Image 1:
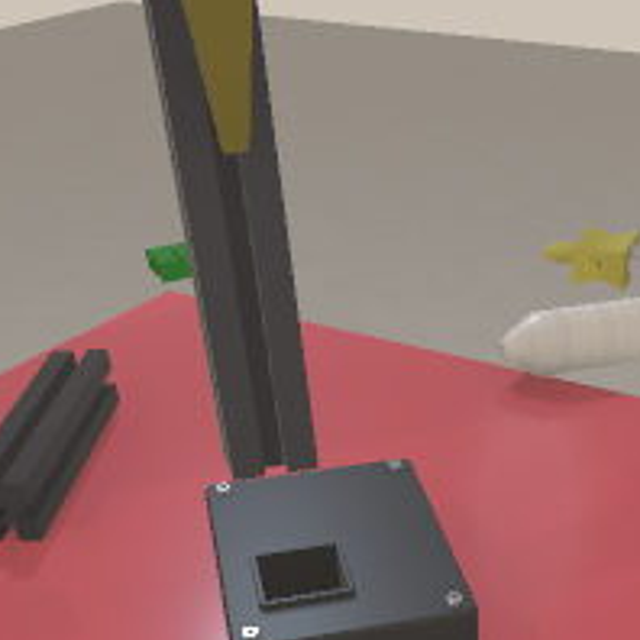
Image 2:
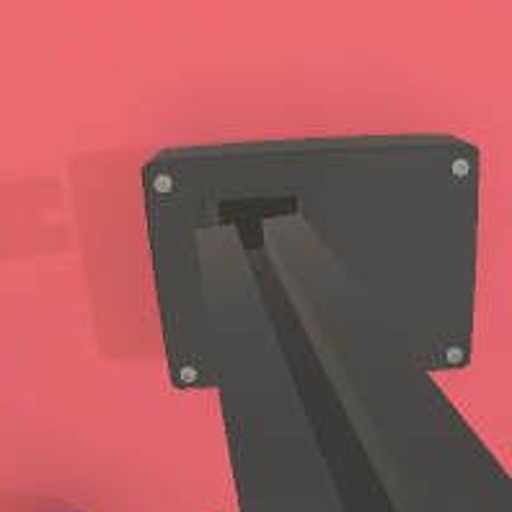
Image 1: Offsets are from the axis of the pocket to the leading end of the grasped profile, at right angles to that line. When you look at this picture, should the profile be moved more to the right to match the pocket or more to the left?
right
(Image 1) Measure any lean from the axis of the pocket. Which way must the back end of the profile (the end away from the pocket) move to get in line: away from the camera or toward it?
Toward it
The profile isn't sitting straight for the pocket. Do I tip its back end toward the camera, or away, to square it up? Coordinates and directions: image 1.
Toward
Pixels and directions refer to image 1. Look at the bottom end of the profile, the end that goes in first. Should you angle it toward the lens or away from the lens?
away
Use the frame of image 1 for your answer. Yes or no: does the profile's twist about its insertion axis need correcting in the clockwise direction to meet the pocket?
Yes
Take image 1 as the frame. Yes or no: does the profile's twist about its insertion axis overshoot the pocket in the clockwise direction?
No
